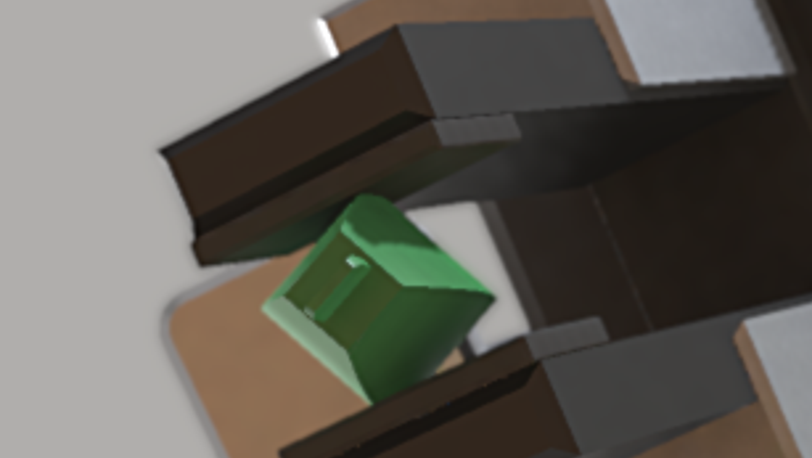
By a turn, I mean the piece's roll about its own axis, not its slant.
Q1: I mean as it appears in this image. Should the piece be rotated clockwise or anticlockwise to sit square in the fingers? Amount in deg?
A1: 25.6 degrees clockwise
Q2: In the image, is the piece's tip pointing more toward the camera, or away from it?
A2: toward
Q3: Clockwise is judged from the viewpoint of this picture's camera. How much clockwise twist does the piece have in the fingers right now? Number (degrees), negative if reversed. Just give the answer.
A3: -25.6
